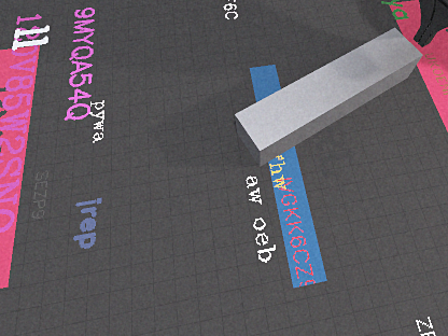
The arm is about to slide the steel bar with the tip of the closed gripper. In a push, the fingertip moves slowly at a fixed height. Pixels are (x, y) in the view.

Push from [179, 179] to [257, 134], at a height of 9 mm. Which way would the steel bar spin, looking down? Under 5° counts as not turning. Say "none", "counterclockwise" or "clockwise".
none
